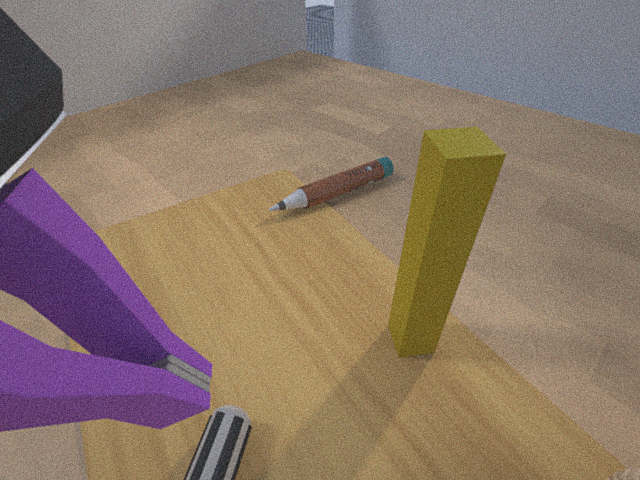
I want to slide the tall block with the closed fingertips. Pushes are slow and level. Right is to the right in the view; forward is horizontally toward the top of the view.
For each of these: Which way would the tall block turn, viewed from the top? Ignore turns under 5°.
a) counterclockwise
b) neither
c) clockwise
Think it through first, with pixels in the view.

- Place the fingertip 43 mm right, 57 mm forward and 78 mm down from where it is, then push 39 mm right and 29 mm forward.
Center of mass: (430, 264)
Path: (334, 357) to (398, 312)
Looking along the push, its line passes 13 mm left of the center of mass.
Pushing on the left turns it clockwise.
Answer: c
